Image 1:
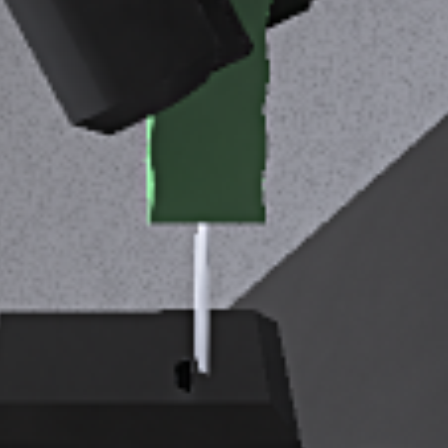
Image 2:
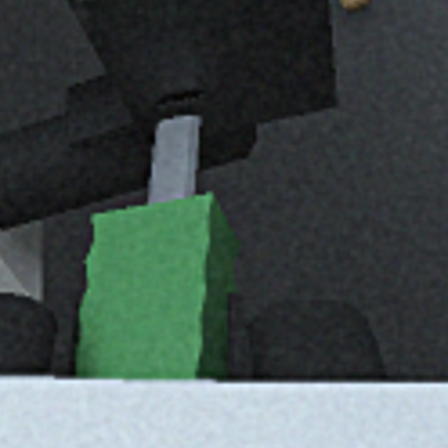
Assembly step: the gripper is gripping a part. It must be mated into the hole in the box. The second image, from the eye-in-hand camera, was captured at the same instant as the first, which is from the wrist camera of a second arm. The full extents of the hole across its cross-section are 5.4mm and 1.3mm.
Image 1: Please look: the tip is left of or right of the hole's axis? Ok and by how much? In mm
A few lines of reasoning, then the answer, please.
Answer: Tip at (201, 359), hole at (183, 375)
Gap along the axis ≈ 1.8 mm
Pushed straight in, it lands at (201, 379)
Its miss has a component of 17.7 px right
Scale that way ≈ 12.52 px/mm
Offset = 17.7 / 12.52 = 1.4 mm
Final answer: right, 1.4 mm

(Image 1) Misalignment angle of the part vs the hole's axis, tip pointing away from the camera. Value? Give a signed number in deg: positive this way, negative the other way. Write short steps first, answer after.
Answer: If it were straight, the part would be seen about 63° from end-on
It's seen about 61° from end-on
Its tail end leans 63 - 61 = 2° closer to the camera, so its tip points farther from the camera
Final answer: +2

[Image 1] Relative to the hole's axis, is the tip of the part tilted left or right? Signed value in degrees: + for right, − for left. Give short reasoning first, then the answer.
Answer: Tip at (201, 359)
20 mm back along its center line: (203, 122)
If it were straight, that would be at (205, 117)
The difference has a component of 1.6 px left
At about 13.57 px/mm, that's 1.6 / 13.57 = 0.1 mm
Its tail end leans asin(0.1 / 20) = 0° that way
Final answer: 0

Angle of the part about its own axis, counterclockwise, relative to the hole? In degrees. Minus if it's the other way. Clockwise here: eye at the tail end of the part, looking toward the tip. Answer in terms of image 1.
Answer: +1
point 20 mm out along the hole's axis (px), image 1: (186, 137)
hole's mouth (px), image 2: (180, 97)
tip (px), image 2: (177, 119)
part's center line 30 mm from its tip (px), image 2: (153, 364)
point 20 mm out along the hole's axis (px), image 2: (175, 249)
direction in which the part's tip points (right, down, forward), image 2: [0.09, -0.75, 0.65]
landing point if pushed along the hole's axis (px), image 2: (177, 107)

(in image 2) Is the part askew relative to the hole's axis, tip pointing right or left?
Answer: right
